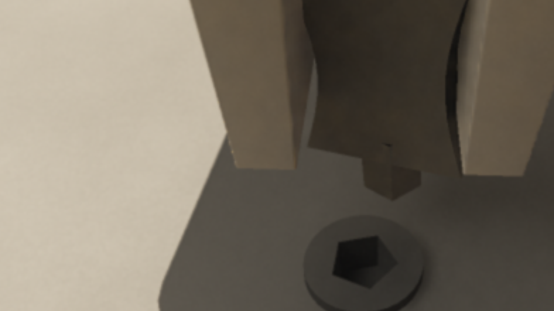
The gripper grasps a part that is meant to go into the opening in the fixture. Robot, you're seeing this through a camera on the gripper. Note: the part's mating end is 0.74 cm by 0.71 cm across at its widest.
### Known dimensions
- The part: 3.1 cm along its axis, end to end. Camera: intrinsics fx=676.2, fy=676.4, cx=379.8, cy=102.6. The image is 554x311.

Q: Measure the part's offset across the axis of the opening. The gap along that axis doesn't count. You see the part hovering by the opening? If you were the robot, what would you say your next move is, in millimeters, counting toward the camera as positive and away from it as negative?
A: +7.3 mm

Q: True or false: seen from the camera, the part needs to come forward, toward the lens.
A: True

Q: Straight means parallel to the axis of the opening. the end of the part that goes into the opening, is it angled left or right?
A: right

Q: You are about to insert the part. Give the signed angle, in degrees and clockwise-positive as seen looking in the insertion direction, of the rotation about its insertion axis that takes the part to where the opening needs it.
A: -13°

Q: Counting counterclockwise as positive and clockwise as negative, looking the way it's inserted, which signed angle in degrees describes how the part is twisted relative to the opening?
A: -13°

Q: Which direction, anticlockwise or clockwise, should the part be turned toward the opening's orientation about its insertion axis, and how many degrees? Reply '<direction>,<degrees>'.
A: anticlockwise,13

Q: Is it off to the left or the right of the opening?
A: right

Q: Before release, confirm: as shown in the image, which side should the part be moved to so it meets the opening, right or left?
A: Left

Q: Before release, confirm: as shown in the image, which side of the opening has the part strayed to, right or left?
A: Right
